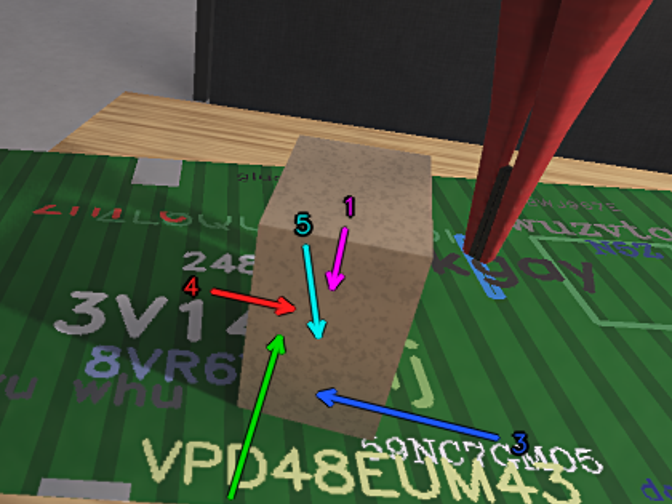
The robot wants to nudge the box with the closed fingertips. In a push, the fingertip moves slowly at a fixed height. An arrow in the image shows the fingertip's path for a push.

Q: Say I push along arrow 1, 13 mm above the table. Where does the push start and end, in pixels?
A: From (345, 229) to (332, 287)

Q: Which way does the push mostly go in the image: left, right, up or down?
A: down

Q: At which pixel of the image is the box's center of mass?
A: (334, 280)

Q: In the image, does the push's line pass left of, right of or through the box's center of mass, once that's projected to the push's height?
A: Through it

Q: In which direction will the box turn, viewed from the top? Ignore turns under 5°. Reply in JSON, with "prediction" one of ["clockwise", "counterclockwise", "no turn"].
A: {"prediction": "no turn"}
